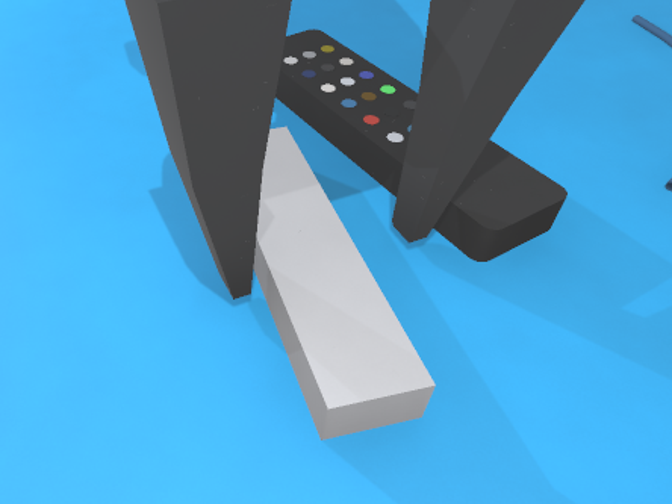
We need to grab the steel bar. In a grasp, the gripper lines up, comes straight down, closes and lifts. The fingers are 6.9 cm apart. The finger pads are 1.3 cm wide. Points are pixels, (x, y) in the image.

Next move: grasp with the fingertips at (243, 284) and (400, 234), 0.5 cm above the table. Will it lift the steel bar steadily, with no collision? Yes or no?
Yes
